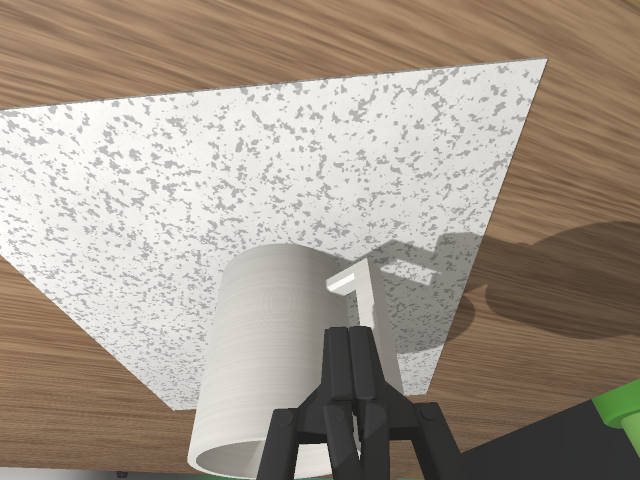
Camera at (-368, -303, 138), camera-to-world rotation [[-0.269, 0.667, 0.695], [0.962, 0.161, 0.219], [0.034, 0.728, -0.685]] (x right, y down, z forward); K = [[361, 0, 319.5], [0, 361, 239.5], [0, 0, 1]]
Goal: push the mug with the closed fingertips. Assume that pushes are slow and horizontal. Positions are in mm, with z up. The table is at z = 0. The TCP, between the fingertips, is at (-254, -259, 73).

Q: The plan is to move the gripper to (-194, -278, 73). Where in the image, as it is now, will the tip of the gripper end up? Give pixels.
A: (267, 393)

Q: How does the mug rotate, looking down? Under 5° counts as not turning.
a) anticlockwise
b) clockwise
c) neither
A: a

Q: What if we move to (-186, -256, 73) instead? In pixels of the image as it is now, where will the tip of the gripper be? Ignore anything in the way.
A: (307, 403)

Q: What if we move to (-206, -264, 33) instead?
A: (301, 311)

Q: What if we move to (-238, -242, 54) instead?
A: (365, 320)

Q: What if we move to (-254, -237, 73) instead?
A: (399, 343)

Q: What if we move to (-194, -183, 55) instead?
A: (436, 373)

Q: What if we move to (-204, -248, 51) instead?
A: (331, 347)

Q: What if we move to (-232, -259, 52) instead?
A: (327, 318)

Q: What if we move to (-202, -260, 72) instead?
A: (309, 388)
